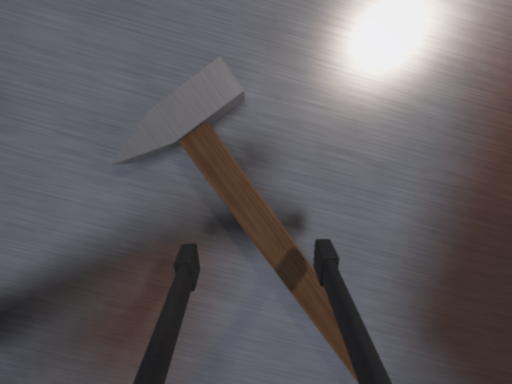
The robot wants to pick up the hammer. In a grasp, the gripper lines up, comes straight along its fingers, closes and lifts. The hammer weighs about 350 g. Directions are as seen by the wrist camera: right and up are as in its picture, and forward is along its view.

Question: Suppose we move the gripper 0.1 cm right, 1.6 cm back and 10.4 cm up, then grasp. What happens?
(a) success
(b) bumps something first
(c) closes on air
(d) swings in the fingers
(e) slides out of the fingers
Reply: c
